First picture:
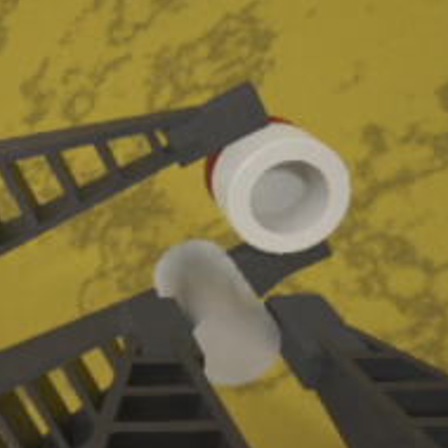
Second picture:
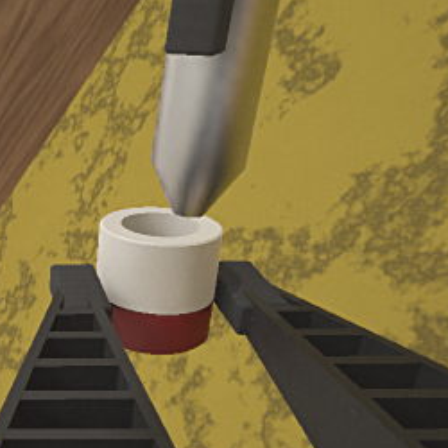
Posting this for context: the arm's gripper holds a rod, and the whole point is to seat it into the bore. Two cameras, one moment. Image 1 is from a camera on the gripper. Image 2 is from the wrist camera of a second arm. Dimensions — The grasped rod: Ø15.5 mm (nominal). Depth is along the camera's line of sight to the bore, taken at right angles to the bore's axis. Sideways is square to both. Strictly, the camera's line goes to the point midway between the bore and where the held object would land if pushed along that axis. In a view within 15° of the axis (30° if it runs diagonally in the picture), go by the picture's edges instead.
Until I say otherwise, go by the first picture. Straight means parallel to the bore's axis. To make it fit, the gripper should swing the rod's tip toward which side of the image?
Right
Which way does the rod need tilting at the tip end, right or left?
Right
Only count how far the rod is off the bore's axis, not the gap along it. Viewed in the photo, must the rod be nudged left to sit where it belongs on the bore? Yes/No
No
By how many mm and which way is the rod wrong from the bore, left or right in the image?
23.3 mm left
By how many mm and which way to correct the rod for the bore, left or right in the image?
23.3 mm right
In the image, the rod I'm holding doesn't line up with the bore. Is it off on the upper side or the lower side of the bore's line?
lower
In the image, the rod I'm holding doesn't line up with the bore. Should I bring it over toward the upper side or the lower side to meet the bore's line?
upper
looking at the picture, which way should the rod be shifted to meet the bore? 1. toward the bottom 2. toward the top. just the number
2
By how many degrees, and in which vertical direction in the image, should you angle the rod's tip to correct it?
3° down
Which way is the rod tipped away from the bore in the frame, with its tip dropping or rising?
rising
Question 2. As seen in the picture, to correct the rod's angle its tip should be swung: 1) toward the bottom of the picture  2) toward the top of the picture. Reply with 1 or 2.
1
